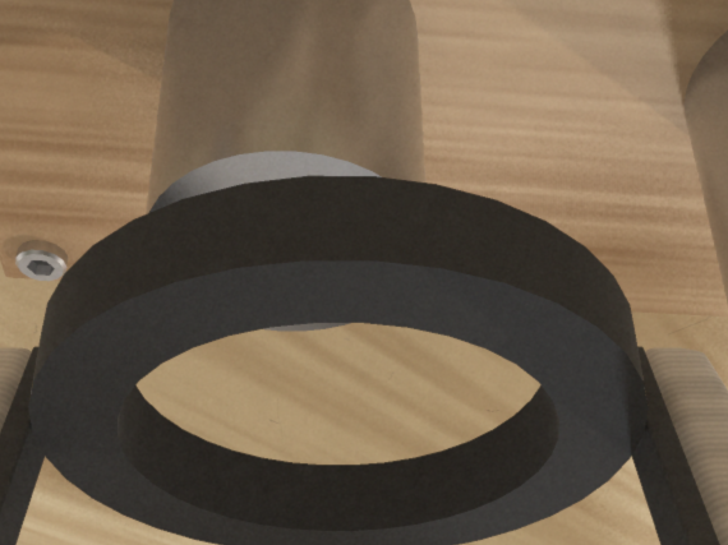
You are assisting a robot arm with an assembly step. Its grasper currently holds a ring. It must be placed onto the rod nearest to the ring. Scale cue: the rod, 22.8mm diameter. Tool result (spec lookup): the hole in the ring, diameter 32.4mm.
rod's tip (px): (287, 252)
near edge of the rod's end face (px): (284, 151)
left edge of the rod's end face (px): (144, 249)
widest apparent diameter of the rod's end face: 285 px
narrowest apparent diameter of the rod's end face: 179 px
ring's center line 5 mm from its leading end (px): (338, 428)
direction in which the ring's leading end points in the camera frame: [0.00, -0.87, 0.49]
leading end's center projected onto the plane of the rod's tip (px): (338, 270)
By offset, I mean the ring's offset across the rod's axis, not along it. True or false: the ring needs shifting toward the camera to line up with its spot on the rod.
True
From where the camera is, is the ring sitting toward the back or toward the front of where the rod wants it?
back
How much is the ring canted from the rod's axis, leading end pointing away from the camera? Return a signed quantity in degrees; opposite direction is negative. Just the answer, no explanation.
0
